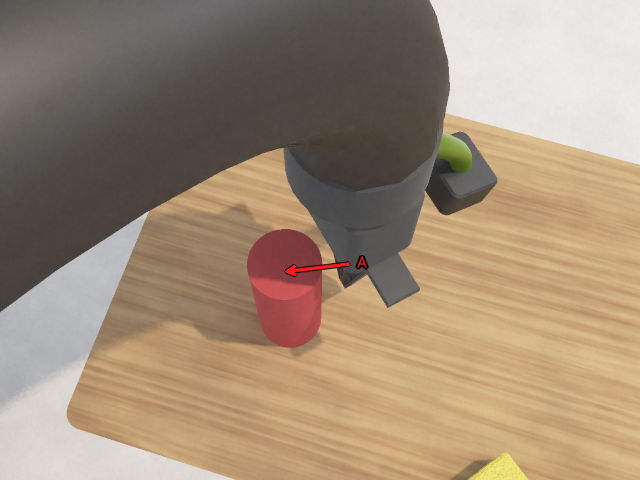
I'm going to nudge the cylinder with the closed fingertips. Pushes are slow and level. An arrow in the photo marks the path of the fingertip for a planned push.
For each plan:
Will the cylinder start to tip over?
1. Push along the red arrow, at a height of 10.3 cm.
Yes.
